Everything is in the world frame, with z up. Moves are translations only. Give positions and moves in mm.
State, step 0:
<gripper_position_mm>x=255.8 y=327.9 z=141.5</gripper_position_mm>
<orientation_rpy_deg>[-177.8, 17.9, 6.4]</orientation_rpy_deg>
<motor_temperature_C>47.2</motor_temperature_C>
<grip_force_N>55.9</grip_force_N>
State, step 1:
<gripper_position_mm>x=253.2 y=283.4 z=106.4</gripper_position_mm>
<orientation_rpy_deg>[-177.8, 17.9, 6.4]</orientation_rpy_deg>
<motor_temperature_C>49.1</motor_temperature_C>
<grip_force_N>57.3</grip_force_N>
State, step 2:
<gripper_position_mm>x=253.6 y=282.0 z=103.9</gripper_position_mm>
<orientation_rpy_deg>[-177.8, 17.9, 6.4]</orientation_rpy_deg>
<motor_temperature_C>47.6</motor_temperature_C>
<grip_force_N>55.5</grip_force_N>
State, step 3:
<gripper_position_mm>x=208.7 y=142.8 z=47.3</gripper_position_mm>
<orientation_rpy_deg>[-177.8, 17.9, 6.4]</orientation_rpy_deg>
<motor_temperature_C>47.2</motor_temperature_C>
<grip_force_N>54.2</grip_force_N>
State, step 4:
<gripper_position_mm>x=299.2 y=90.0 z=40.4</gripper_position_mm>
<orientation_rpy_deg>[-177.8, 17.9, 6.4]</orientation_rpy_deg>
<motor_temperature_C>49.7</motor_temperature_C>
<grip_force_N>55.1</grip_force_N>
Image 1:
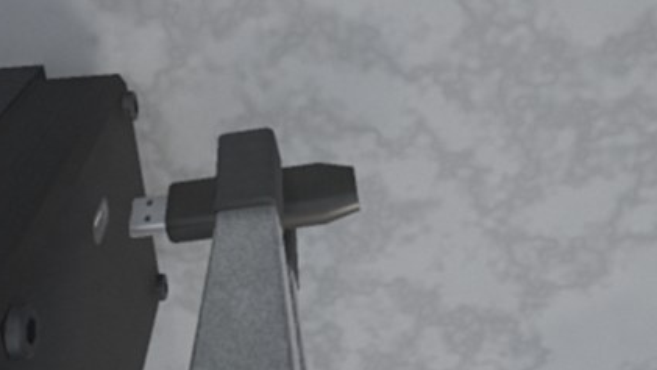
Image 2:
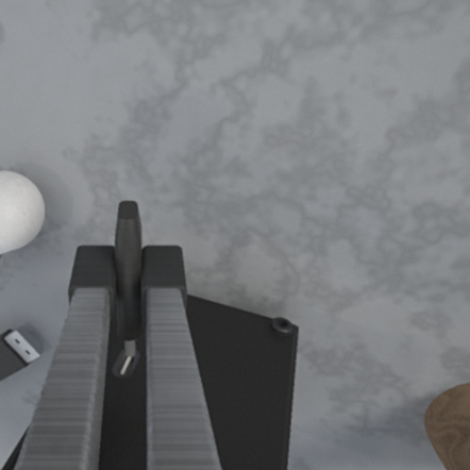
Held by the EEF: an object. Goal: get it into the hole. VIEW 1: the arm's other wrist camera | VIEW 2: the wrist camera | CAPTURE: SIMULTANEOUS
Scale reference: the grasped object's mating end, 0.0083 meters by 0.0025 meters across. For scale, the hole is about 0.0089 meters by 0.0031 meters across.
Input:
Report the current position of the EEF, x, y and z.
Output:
x=299.2 y=90.0 z=40.4
